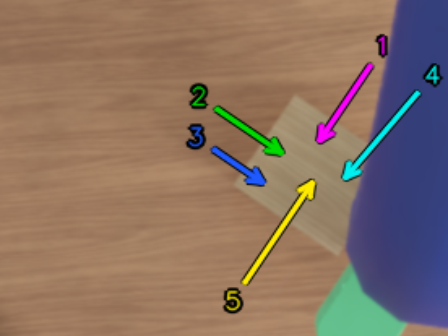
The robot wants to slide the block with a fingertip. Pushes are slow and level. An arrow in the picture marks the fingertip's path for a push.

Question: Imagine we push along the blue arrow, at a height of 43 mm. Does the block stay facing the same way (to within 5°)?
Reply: No
